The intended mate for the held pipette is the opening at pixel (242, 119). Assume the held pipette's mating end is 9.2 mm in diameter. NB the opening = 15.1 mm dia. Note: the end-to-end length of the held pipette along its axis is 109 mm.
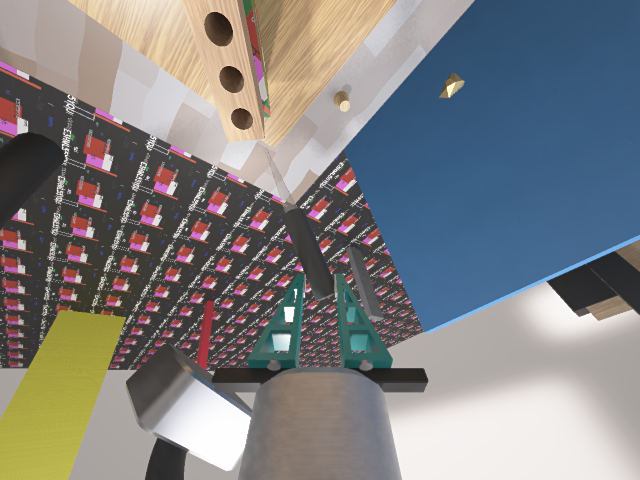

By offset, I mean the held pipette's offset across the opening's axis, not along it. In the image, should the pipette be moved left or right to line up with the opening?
Left
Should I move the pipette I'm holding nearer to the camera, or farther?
I should move it nearer.
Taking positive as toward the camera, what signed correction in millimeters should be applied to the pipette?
+8.2 mm
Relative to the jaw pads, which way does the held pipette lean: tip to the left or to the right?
left
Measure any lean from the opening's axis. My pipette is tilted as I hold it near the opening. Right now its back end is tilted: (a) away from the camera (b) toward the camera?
a
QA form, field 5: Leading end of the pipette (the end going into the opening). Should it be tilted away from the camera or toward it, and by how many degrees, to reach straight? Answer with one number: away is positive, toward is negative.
26°
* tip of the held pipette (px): [265, 148]
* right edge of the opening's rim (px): [253, 120]
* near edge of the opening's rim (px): [241, 108]
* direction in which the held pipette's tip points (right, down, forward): [-0.39, -0.91, 0.15]
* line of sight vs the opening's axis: 23°
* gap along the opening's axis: 22.8 mm
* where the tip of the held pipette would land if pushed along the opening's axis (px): [264, 133]
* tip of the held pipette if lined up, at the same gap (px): [240, 134]
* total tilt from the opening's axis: 33°
